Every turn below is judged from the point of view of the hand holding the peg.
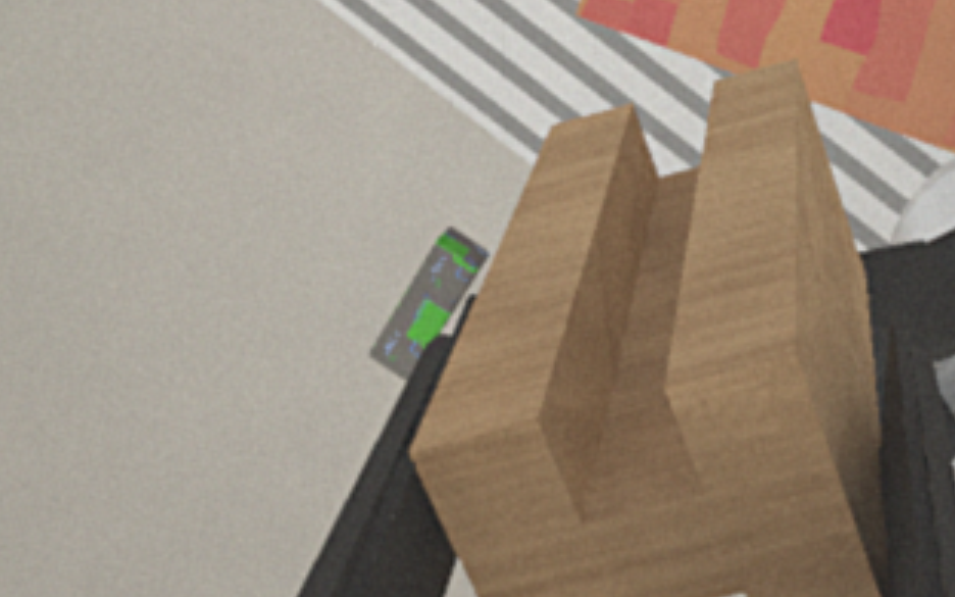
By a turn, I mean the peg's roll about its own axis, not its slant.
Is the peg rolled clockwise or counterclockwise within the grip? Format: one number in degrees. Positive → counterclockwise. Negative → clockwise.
+19
